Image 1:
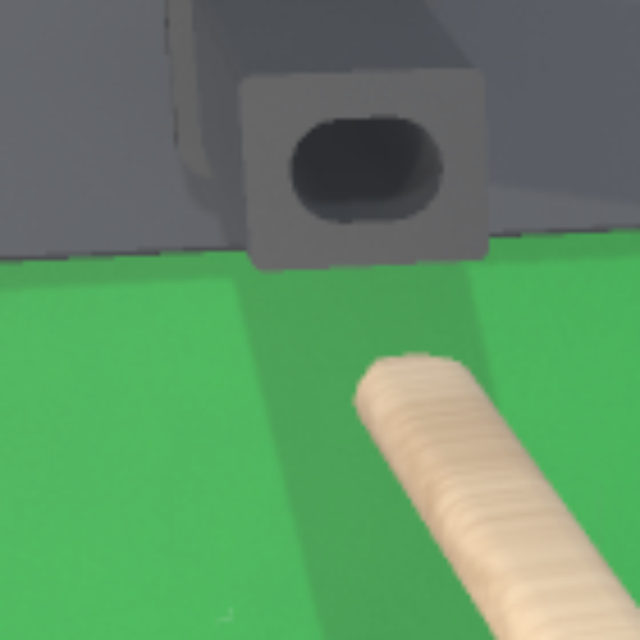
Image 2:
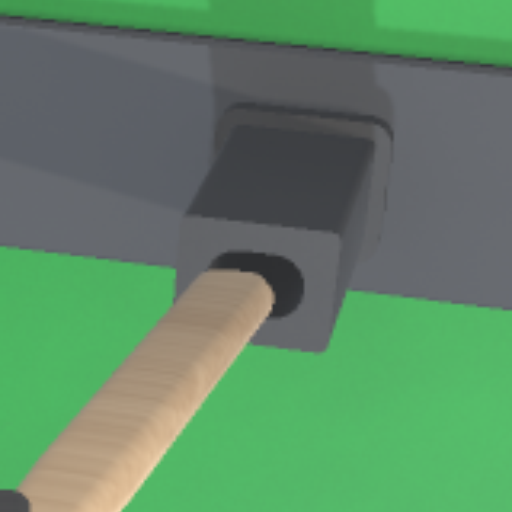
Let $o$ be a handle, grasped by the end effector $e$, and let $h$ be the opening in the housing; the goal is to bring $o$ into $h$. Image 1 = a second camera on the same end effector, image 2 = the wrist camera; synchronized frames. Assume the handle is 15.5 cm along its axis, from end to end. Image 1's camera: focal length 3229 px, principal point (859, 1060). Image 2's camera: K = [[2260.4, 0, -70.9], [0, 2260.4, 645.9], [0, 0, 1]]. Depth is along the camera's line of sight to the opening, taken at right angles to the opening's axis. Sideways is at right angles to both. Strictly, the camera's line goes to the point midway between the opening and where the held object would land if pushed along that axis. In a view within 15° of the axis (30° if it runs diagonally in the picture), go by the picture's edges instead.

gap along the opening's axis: 23 mm

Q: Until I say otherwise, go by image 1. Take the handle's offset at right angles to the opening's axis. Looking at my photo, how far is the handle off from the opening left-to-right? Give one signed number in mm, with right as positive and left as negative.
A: -5 mm

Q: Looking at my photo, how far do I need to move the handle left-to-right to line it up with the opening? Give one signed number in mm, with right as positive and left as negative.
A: +5 mm
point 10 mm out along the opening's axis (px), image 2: (240, 316)
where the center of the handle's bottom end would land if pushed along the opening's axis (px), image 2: (273, 213)

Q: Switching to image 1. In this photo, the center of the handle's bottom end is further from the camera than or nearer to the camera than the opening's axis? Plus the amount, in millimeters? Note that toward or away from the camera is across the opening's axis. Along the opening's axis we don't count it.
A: 7 mm further
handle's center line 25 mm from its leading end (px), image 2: (180, 359)
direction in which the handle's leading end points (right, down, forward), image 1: [-0.35, -0.52, 0.78]
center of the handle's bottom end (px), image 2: (240, 285)

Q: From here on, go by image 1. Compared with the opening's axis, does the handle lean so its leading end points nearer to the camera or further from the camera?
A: nearer

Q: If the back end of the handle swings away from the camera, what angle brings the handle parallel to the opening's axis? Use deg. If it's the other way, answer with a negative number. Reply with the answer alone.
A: -5
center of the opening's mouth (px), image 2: (254, 284)
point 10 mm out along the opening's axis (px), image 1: (386, 204)

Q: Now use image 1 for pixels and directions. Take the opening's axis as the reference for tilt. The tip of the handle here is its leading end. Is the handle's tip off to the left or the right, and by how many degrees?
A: The left, 3°
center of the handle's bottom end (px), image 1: (402, 375)
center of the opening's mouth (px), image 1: (366, 170)
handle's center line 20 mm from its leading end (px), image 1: (472, 481)
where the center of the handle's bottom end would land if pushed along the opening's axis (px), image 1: (355, 284)

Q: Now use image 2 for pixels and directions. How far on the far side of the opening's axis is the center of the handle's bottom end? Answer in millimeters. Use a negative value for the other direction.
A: -9
